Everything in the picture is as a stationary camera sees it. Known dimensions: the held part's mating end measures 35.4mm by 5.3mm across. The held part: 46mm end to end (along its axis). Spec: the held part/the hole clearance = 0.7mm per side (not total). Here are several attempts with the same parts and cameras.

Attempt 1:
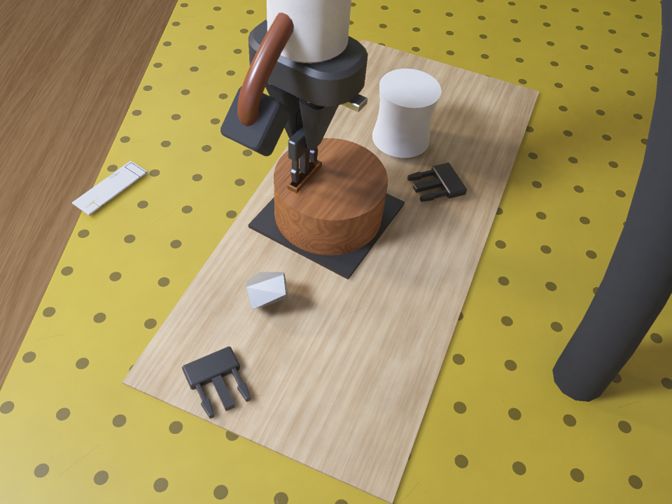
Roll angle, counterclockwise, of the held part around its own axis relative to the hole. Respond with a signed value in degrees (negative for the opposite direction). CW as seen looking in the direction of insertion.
0
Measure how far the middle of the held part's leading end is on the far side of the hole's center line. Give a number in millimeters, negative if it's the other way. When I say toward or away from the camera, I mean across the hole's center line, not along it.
0.0
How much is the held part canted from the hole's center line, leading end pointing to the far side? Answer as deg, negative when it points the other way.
0
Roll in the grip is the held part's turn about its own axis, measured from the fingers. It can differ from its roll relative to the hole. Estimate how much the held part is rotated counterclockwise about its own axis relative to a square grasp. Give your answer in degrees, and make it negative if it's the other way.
2
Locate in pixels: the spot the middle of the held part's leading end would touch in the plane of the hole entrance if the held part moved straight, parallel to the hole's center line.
[304, 172]

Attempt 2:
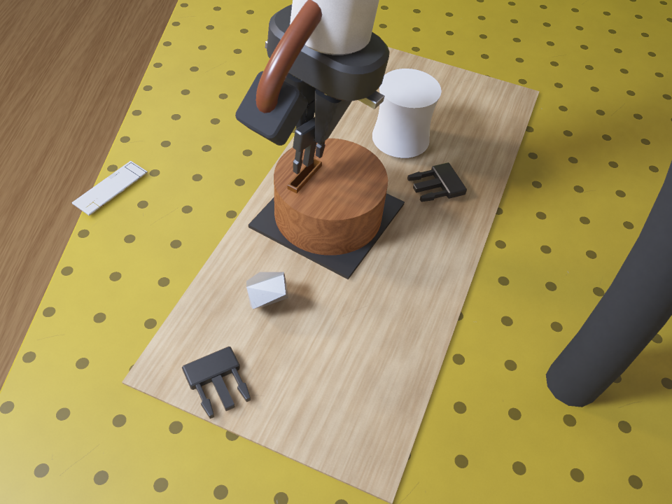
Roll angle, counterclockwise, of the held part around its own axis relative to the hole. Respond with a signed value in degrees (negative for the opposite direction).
-9
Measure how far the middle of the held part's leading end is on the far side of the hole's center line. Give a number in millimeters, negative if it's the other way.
-1.4
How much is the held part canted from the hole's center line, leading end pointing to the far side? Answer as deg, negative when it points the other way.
0
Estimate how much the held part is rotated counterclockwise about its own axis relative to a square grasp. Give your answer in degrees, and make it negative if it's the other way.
-5
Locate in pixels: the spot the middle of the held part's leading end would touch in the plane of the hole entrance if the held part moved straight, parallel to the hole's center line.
[307, 174]

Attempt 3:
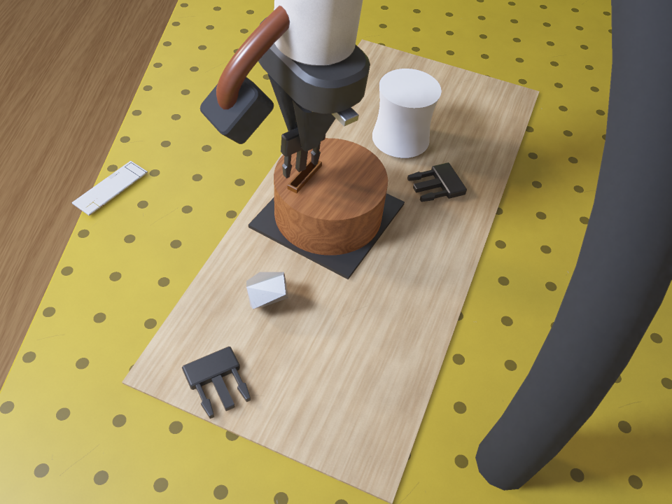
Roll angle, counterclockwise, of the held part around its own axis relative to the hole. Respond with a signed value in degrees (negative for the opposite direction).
-22
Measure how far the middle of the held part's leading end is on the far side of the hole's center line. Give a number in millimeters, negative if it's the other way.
-6.9
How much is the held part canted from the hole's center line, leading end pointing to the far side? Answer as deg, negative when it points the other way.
2
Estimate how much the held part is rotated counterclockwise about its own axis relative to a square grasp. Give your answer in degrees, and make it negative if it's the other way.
0
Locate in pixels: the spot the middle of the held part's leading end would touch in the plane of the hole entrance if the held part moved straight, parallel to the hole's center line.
[300, 178]

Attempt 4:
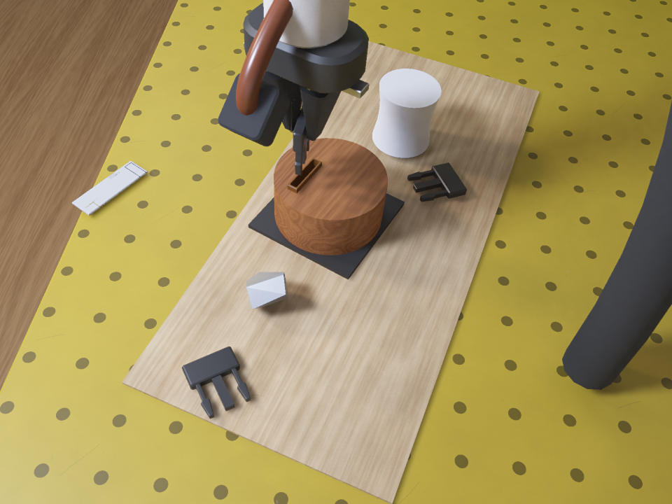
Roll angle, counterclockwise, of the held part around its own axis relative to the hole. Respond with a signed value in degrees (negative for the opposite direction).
21
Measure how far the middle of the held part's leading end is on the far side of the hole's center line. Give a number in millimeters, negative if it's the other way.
-5.9
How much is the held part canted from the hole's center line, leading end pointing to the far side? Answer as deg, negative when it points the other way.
0
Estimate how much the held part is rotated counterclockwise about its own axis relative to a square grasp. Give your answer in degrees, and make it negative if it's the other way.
21
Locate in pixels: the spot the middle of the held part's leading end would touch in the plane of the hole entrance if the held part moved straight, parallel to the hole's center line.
[301, 177]

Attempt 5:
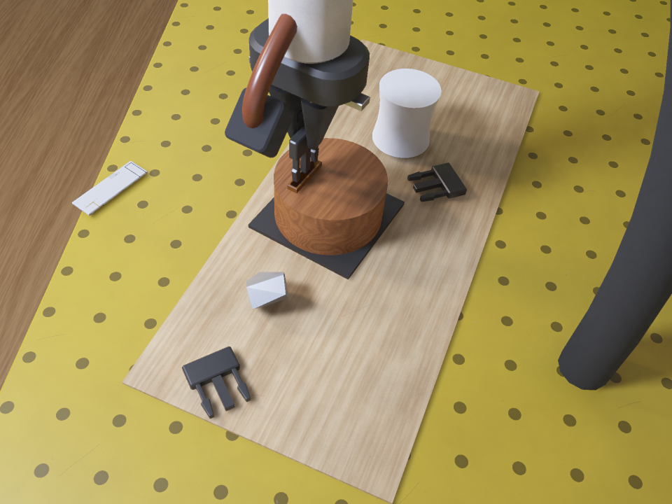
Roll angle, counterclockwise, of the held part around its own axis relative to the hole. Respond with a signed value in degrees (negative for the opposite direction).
0
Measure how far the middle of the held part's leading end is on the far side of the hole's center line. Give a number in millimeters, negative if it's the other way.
0.0
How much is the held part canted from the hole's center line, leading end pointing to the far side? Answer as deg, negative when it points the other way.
0
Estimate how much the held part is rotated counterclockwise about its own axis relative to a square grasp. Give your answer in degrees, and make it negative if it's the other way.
0
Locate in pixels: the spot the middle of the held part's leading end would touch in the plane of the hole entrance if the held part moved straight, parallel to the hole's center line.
[305, 172]

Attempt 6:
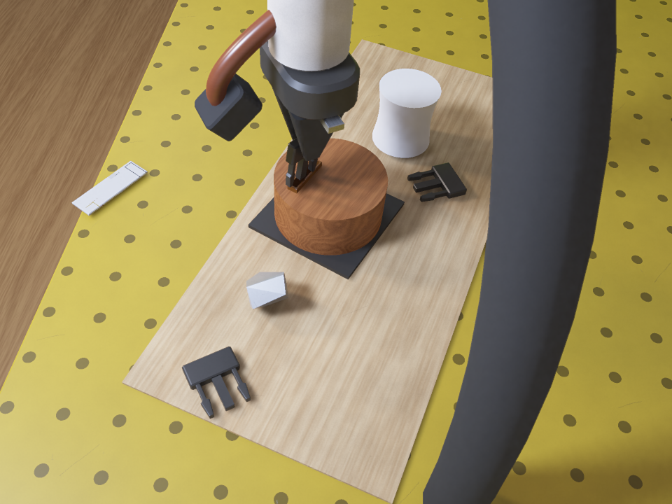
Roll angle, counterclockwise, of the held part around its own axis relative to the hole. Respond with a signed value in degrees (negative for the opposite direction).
-9
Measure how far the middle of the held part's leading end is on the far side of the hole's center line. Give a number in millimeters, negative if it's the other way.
-6.7
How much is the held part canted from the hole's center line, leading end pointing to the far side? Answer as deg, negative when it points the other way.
-1
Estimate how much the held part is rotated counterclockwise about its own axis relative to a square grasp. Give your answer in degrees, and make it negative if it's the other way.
25
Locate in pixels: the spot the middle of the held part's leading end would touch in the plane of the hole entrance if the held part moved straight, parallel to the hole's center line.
[300, 178]

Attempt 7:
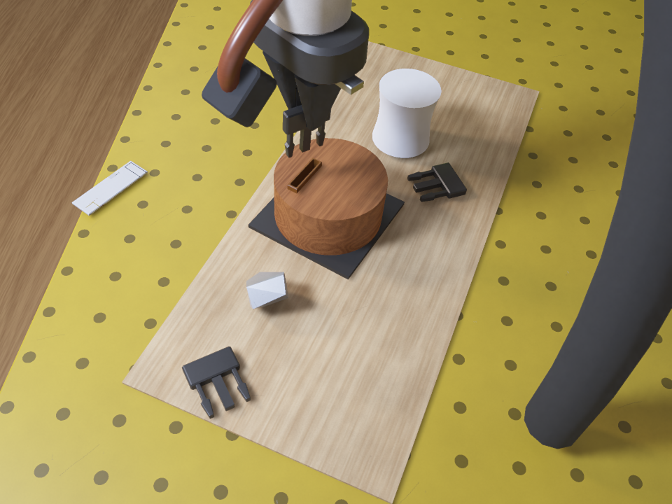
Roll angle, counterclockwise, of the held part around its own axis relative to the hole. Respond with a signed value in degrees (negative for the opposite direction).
-27
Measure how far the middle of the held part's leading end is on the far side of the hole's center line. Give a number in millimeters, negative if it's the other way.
-2.1
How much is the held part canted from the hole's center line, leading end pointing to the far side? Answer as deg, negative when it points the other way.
3
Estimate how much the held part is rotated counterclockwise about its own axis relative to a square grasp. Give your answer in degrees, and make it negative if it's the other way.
-12
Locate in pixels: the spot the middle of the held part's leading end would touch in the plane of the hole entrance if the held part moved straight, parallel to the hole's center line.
[303, 174]

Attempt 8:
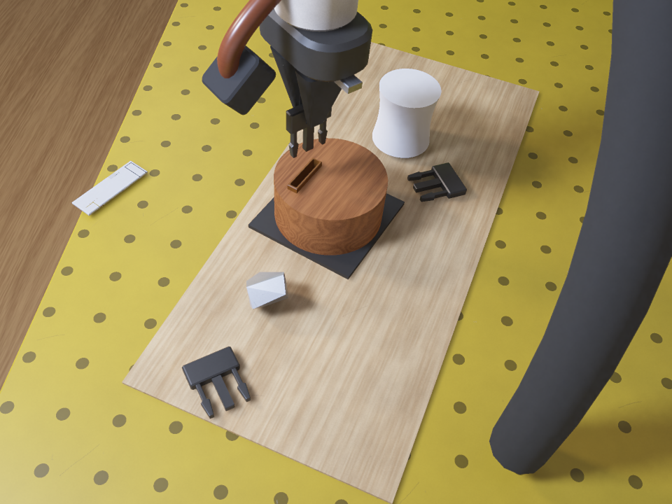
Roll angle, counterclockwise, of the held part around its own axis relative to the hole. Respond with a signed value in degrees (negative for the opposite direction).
-22
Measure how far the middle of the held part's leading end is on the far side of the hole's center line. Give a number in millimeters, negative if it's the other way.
1.4
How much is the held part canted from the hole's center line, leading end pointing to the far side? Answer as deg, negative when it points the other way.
0
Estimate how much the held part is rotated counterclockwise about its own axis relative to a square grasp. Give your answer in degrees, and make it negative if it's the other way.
0
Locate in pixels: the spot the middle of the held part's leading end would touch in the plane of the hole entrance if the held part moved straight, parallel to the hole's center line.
[307, 171]
